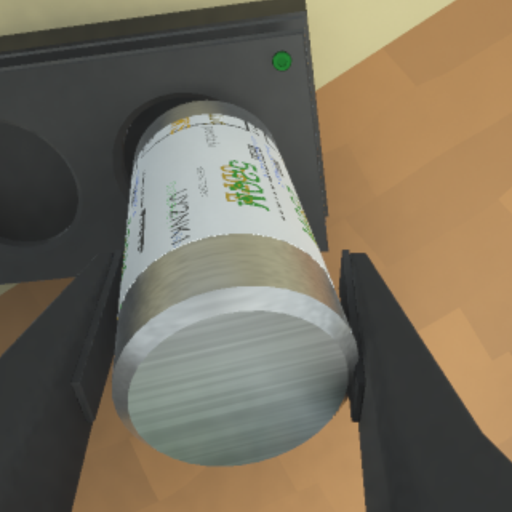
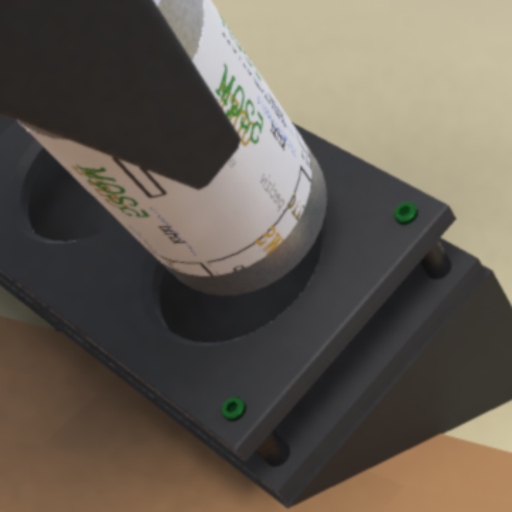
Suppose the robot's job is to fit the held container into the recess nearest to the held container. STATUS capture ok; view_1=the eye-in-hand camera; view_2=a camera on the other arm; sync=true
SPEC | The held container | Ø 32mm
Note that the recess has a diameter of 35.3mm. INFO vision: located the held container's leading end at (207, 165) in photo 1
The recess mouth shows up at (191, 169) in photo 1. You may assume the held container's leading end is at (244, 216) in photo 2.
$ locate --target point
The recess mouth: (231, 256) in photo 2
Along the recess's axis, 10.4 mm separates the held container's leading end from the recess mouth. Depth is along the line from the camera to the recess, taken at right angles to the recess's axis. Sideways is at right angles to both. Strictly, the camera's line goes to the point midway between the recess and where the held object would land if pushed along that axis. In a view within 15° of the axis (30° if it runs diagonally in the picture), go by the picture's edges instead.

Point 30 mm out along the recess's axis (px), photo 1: (166, 231)
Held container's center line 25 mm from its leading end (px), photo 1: (216, 224)
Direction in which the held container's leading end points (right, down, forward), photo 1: [-0.18, -0.51, 0.84]
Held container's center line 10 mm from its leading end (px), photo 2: (221, 188)
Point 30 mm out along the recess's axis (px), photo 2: (145, 151)
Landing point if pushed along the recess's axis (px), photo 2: (270, 251)
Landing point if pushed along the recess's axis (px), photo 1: (213, 148)
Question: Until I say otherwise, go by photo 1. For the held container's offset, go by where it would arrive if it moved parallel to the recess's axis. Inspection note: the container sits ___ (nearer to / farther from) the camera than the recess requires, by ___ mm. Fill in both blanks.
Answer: Nearer to, 7.5 mm
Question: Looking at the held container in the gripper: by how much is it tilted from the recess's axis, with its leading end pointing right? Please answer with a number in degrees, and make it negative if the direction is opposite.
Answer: -12
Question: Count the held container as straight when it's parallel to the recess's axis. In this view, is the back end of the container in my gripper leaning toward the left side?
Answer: No
